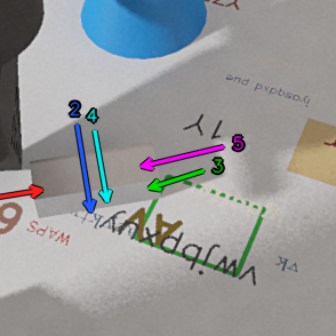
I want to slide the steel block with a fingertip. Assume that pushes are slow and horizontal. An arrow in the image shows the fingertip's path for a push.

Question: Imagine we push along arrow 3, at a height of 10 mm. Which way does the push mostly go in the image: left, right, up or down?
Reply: left

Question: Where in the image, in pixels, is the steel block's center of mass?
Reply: (95, 179)

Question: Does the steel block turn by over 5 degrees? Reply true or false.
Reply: true
